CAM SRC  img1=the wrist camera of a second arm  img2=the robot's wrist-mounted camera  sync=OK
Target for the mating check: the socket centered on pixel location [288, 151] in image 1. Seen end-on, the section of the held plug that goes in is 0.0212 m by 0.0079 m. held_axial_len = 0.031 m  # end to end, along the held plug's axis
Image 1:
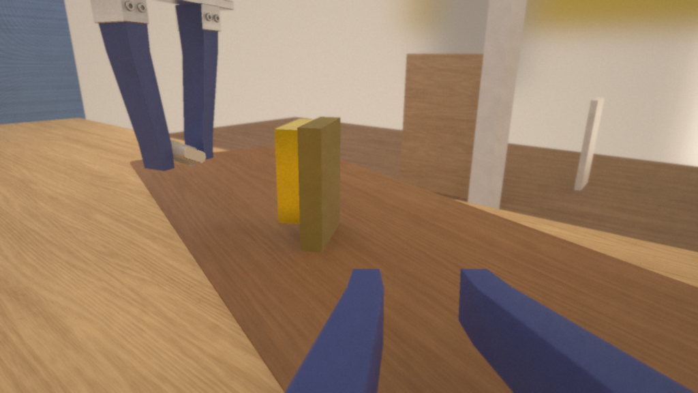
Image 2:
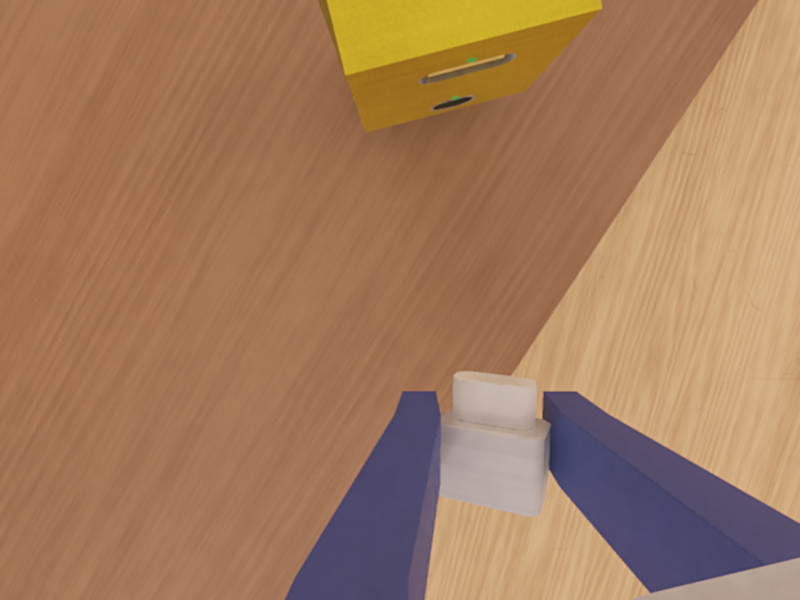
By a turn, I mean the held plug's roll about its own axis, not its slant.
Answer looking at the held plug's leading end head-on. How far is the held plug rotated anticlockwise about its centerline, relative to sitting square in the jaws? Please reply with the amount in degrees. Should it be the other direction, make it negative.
-24.2
